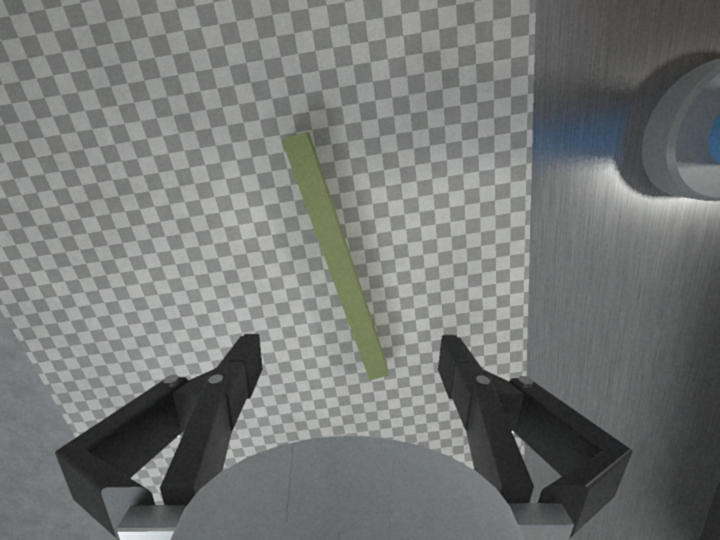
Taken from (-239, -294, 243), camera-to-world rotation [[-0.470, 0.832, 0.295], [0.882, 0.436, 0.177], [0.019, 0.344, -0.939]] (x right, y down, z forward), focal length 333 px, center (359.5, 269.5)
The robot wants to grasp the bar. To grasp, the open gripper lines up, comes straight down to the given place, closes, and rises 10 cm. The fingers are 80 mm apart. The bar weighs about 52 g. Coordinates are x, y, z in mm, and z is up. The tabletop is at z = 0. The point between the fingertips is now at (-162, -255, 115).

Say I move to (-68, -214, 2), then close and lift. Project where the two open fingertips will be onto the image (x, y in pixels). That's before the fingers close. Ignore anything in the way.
(296, 377) and (388, 378)

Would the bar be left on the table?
Yes.
